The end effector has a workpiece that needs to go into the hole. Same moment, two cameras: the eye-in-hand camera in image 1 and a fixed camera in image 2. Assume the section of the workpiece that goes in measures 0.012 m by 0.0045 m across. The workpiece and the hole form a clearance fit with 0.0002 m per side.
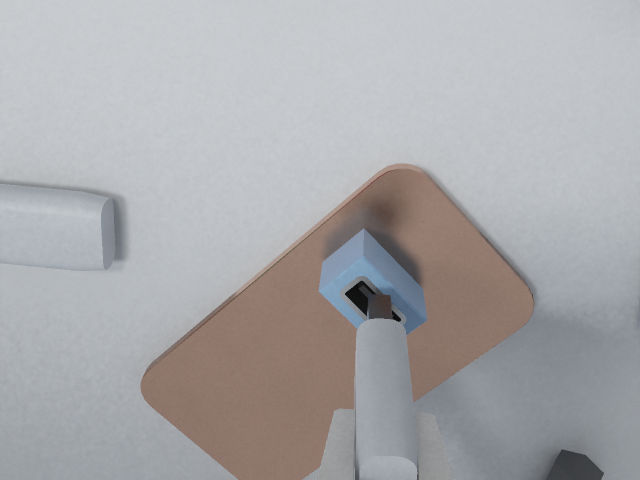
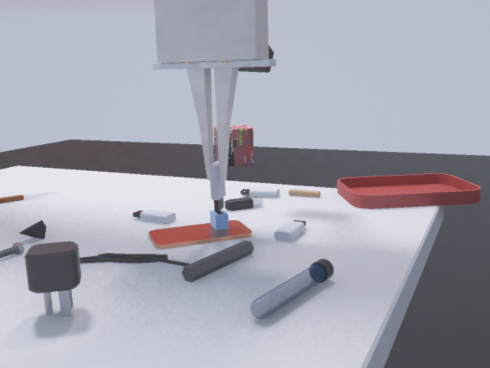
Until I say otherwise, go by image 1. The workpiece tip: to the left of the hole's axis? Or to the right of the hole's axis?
right
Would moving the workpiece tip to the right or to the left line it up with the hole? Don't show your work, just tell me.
left
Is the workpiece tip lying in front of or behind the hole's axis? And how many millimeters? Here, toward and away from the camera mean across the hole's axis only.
1 mm behind
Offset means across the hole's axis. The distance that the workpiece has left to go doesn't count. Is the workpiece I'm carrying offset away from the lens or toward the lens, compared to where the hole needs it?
It's offset away from the lens.
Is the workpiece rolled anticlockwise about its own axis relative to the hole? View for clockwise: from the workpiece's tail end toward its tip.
no
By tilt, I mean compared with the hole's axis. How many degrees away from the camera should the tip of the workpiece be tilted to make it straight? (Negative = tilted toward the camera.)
5°
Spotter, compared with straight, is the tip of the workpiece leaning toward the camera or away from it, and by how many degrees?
Toward the camera, 5°
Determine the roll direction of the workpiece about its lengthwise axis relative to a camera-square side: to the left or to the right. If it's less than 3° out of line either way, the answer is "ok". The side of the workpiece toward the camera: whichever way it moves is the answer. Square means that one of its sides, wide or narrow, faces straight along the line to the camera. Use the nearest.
right
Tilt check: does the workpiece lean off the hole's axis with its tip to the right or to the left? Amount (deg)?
1° left
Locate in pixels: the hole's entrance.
(373,306)
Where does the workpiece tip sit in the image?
(378,318)
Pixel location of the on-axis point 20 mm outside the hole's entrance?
(373,361)
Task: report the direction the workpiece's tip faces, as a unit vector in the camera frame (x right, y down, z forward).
[0.04, -0.49, 0.87]
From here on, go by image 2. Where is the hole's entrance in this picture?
(218,212)
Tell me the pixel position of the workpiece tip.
(219,209)
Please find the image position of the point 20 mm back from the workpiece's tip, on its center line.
(218,189)
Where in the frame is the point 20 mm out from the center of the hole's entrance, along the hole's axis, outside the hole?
(218,191)
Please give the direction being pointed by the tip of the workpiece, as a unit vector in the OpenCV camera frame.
[0.04, 0.96, 0.29]
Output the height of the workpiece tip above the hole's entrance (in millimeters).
3
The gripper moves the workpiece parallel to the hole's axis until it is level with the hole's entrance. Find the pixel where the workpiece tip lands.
(219,212)
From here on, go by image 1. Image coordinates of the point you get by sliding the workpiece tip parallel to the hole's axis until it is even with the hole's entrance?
(377,311)
